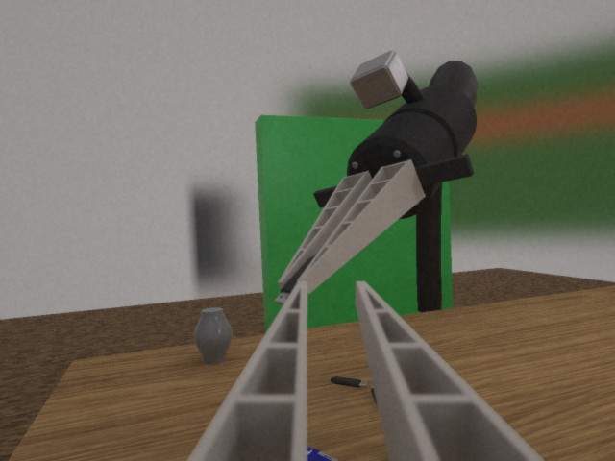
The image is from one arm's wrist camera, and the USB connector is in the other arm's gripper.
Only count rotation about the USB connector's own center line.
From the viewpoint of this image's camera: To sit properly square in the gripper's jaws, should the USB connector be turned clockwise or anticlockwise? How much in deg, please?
Anticlockwise, 17°
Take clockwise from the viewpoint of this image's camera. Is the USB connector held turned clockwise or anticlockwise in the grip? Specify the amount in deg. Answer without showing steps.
Clockwise, 17°
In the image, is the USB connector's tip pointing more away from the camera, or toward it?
Toward
